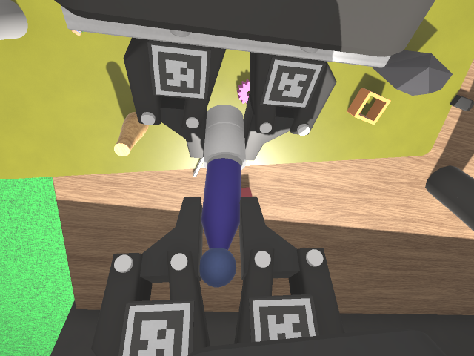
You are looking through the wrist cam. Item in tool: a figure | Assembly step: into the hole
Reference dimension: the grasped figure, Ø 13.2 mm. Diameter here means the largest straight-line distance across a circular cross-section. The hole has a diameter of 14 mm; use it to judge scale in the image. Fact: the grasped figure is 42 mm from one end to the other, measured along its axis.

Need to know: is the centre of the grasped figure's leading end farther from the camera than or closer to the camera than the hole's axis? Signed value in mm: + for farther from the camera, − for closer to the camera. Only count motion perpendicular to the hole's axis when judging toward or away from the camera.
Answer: -2.6
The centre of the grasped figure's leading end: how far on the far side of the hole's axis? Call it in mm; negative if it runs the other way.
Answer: -2.6
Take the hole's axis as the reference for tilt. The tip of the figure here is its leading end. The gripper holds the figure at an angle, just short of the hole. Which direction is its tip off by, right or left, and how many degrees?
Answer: Right, 4 degrees
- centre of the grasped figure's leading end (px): (224, 166)
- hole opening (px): (225, 164)
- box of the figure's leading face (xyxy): [208, 158, 240, 174]
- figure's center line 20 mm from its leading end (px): (220, 216)
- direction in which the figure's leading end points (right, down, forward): [0.03, -0.87, 0.48]
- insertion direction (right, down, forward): [-0.04, -0.88, 0.48]
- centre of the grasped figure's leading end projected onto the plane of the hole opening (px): (224, 160)
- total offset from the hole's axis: 2.6 mm
